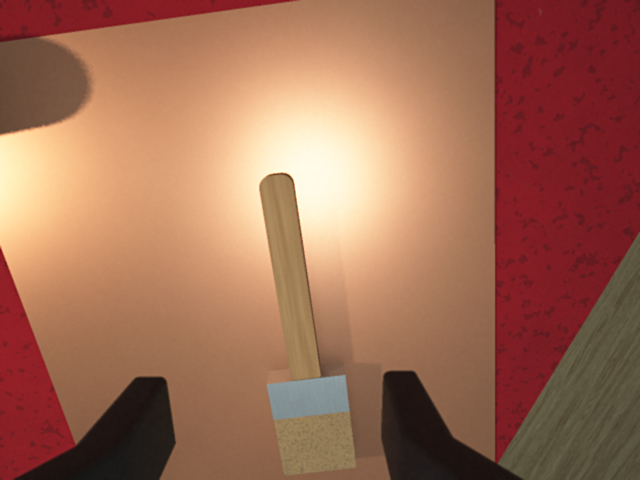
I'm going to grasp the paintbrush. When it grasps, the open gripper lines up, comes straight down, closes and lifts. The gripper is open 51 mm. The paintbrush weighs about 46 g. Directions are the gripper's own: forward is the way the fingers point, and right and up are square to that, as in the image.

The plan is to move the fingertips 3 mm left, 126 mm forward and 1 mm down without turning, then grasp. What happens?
It's held firmly, and lifts cleanly.

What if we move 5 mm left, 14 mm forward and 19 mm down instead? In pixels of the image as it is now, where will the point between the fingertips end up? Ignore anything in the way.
(268, 432)

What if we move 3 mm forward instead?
(278, 401)
